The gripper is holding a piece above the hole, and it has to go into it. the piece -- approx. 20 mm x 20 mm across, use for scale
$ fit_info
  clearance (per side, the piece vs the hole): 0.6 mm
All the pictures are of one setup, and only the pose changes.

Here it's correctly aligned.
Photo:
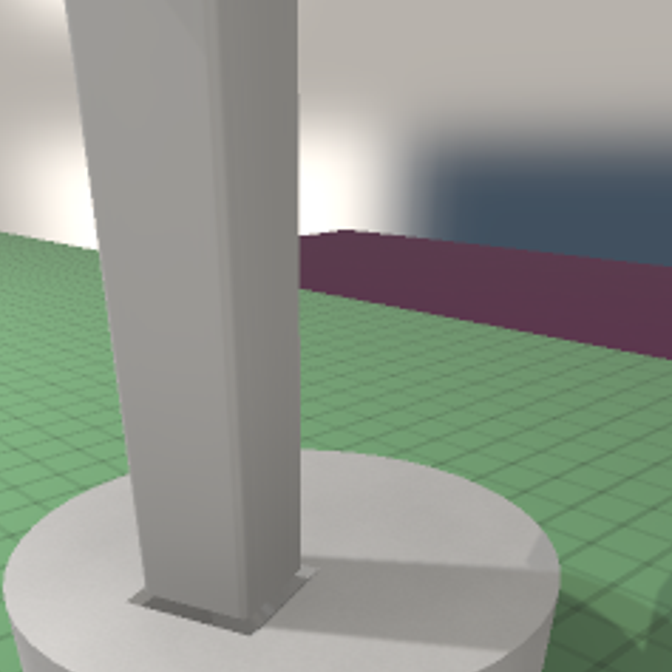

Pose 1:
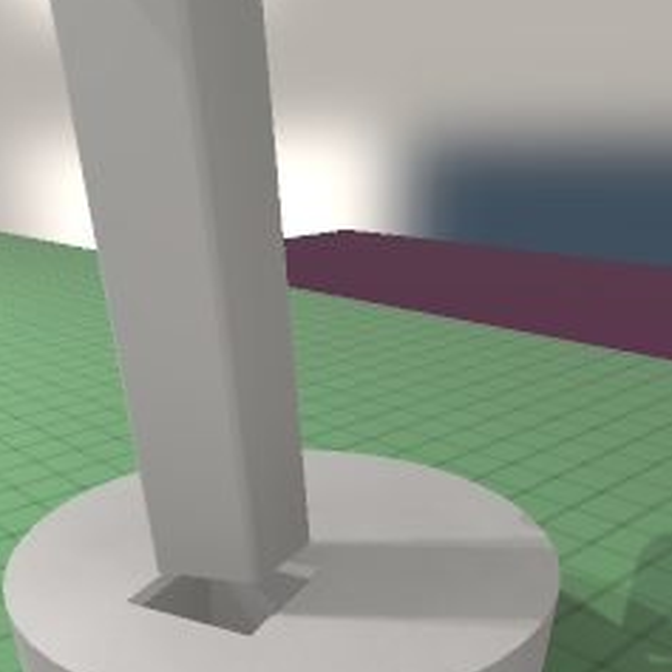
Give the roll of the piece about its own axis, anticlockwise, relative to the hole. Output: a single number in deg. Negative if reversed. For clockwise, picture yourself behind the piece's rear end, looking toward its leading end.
0

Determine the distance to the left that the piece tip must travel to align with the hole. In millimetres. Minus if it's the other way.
2.0

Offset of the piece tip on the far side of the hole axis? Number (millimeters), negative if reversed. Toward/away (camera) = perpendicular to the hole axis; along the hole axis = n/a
3.5

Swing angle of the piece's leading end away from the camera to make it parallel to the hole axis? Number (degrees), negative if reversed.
7

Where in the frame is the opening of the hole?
(225, 585)

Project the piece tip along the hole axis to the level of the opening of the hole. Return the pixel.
(236, 574)

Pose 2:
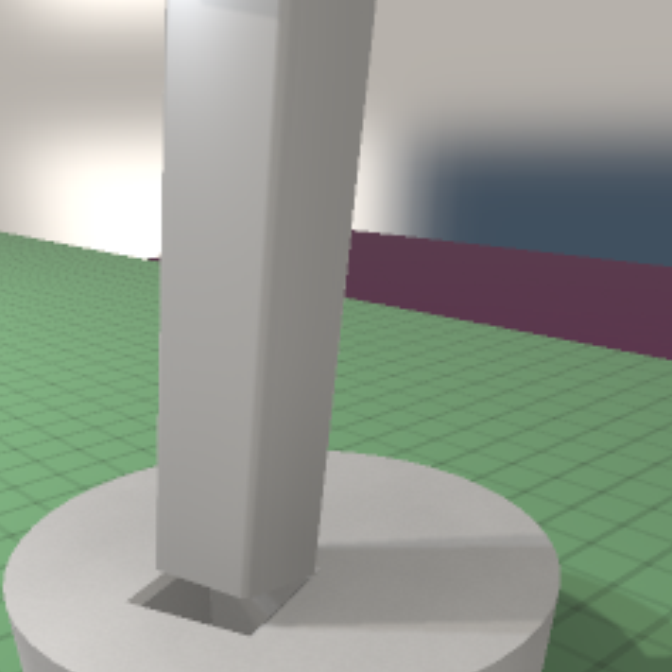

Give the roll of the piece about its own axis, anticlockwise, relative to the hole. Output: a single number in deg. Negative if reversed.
-9

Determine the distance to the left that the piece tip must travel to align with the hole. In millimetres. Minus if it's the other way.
1.9

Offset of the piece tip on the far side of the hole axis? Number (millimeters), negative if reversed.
0.4

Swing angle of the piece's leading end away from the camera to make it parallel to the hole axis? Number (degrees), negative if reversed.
10

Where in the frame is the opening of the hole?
(225, 585)

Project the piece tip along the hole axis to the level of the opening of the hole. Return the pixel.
(236, 583)

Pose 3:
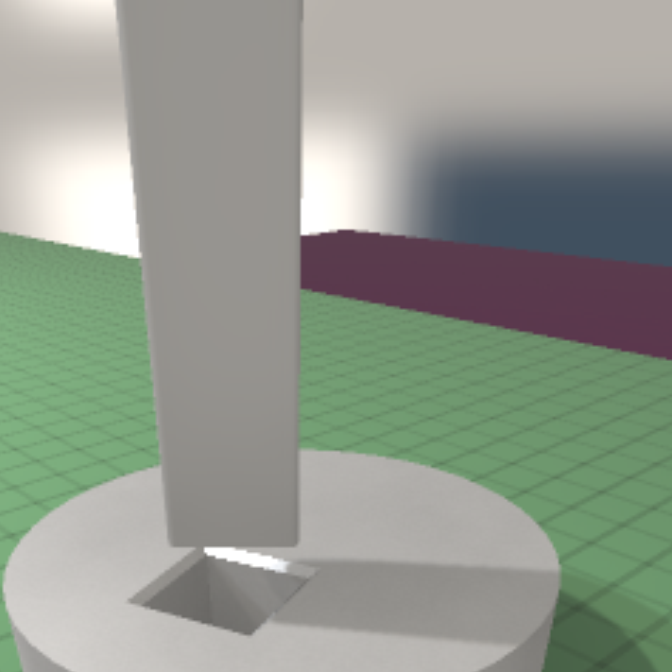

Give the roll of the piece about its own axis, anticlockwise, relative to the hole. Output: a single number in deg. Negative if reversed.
27

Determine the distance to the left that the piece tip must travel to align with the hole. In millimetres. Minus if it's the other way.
2.6

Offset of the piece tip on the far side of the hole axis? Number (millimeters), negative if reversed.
0.3

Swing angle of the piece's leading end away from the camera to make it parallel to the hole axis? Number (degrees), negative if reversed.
0

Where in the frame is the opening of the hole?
(225, 585)

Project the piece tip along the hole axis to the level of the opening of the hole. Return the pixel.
(240, 583)

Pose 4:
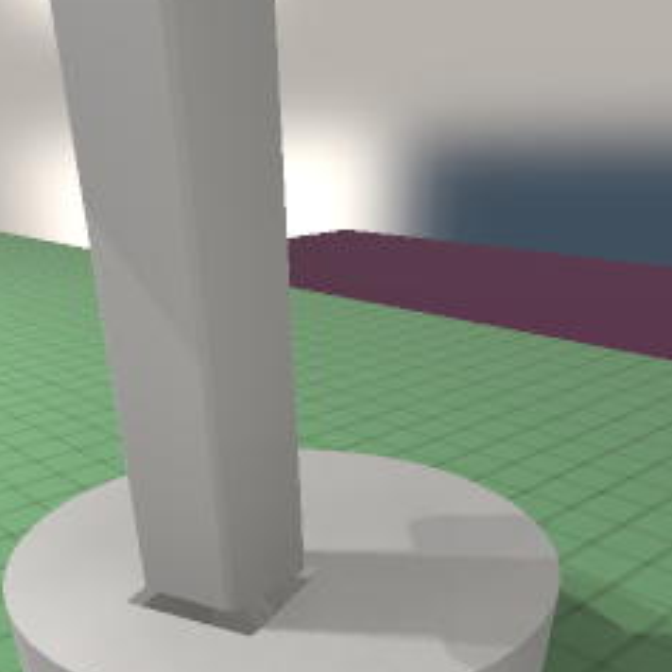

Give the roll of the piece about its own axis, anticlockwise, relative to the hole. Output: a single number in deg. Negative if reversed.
-9

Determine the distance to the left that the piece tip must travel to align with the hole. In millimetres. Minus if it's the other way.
0.1

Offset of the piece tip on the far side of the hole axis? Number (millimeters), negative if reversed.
0.0

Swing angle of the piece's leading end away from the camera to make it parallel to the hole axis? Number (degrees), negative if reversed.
6

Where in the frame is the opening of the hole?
(225, 585)

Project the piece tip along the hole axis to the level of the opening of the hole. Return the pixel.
(225, 584)

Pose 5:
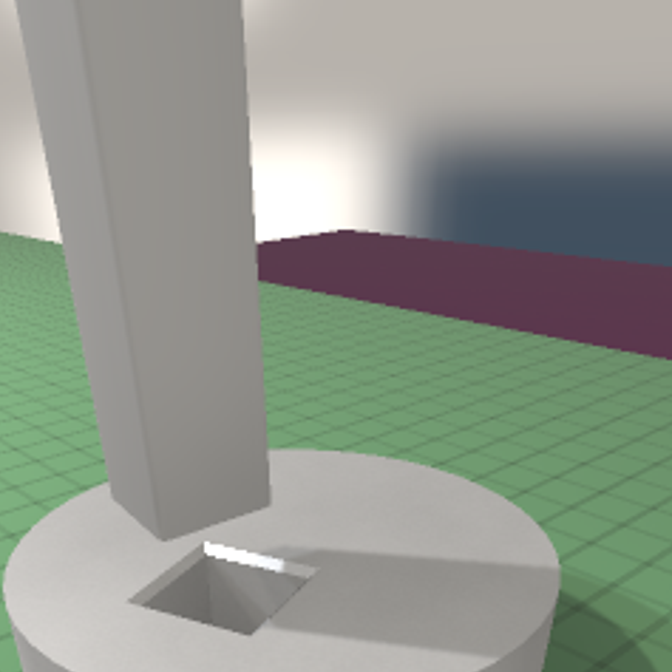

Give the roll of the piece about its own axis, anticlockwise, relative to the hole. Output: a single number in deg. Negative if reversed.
-29

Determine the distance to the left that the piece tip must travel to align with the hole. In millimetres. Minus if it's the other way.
-4.7

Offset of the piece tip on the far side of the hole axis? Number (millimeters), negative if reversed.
3.4

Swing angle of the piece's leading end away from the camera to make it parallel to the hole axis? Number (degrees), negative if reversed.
-3

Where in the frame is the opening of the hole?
(225, 585)

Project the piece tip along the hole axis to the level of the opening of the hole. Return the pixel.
(197, 577)

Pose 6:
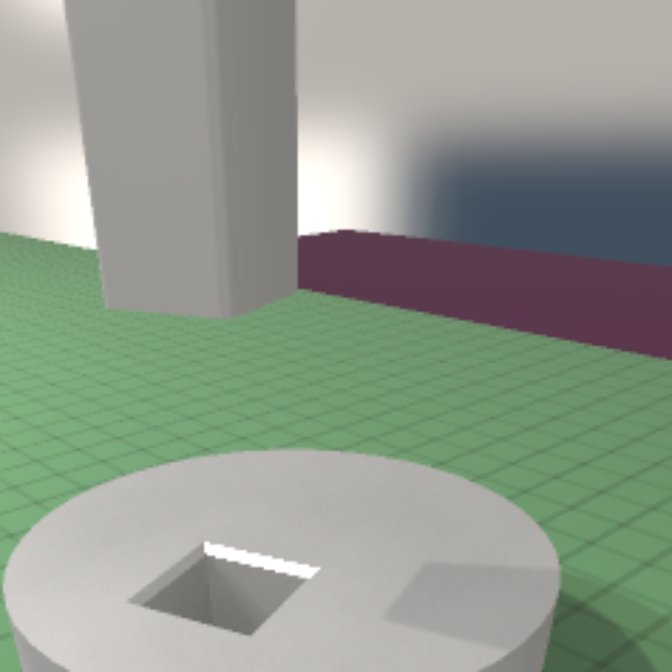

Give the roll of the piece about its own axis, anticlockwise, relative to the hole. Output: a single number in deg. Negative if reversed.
0

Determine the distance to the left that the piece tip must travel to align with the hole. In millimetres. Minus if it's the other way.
-0.2

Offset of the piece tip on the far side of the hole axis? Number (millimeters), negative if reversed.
0.1

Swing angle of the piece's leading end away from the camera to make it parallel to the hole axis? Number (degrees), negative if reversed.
0

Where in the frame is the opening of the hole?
(225, 585)

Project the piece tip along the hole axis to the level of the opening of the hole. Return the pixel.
(224, 584)

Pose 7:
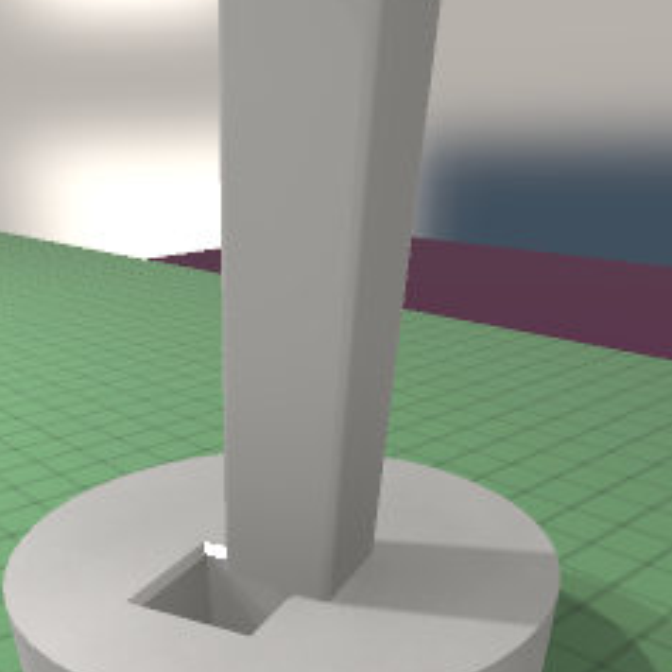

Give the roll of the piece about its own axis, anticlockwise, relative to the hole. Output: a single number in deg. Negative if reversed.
0

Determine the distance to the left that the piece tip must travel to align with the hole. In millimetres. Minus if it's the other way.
13.1

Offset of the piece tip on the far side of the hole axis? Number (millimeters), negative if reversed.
6.0

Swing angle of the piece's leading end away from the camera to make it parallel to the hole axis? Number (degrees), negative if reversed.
-4

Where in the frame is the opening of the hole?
(225, 585)

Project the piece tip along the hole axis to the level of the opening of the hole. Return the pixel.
(300, 565)
